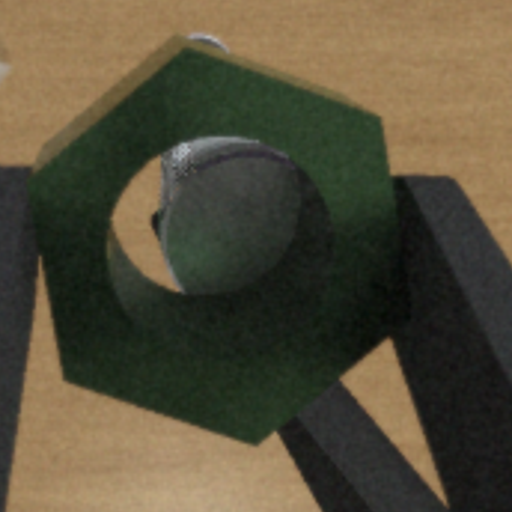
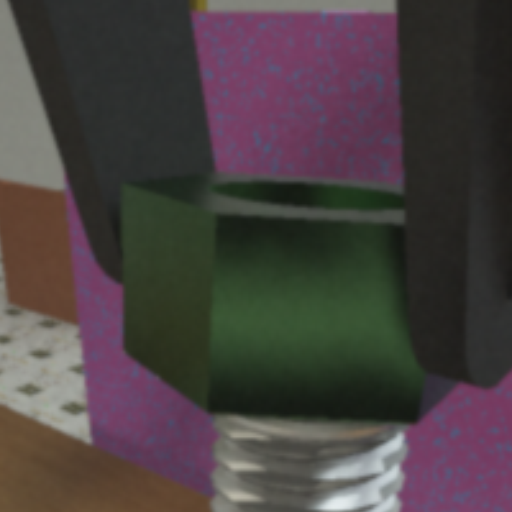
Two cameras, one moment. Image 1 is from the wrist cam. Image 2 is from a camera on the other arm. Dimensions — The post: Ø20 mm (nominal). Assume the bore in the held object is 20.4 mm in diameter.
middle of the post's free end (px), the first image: (249, 239)
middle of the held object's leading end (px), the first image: (205, 202)
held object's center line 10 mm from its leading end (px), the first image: (214, 228)
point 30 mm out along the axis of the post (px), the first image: (285, 352)
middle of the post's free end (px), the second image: (312, 391)
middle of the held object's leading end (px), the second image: (298, 364)
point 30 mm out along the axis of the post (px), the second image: (337, 46)
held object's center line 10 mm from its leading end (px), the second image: (307, 268)
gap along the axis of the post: 0.9 mm
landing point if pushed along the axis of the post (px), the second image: (297, 372)
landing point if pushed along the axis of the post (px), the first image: (205, 200)
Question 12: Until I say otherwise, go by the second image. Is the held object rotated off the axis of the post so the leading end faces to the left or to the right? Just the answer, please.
left
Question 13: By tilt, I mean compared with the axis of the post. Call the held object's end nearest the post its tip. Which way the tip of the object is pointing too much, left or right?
It points too much to the left.
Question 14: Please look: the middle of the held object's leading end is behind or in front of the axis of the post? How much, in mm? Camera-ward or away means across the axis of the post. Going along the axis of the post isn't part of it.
6.3 mm behind
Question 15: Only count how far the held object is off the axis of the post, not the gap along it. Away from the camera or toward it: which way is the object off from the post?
away
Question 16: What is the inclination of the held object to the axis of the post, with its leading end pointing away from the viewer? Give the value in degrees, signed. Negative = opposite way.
1
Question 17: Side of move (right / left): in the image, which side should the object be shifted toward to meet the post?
Right
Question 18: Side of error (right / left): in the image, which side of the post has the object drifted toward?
Left
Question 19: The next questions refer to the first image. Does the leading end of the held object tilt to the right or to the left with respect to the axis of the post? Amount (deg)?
2° left
